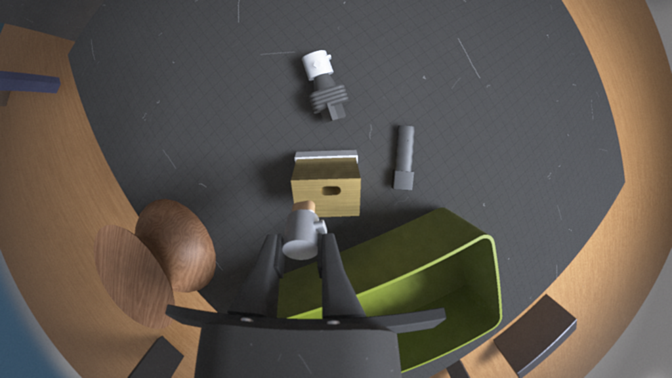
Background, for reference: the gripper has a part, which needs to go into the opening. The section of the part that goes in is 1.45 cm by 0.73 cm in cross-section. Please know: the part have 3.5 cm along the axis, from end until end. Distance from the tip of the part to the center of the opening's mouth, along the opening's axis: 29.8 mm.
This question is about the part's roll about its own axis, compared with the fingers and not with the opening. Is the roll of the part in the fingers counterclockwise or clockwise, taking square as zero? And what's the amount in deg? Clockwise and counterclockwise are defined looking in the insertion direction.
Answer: 10.4° counterclockwise
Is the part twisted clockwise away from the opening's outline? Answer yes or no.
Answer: No
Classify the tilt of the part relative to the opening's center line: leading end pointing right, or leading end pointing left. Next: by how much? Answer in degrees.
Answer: 1.7° left
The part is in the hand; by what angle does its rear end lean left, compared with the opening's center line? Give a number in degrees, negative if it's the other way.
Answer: -1.7
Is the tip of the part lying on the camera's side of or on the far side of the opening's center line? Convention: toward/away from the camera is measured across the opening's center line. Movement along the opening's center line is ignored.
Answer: Camera's side
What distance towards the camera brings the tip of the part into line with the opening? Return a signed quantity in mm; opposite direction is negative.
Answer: -7
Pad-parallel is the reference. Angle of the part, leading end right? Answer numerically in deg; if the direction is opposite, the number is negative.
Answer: -1.0
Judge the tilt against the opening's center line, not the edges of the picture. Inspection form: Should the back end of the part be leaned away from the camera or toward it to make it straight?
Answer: The back end should be leaned 6.8° toward the camera.
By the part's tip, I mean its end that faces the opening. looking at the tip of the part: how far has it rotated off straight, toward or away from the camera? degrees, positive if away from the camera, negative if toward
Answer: -6.8°
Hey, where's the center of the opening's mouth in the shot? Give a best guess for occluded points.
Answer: (330, 190)
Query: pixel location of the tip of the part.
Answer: (303, 205)
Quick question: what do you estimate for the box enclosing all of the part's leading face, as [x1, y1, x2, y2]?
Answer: [293, 200, 314, 210]
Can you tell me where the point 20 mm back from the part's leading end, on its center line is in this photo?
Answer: (301, 229)
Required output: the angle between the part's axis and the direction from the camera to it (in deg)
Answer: 43.6
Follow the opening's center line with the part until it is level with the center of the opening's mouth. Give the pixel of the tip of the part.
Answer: (307, 181)
